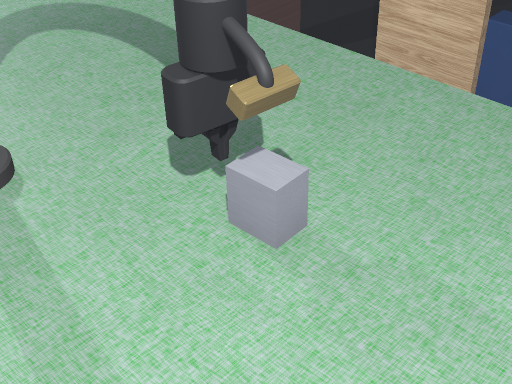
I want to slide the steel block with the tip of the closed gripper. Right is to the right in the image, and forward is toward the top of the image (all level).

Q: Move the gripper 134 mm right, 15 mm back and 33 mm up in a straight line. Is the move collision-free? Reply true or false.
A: true
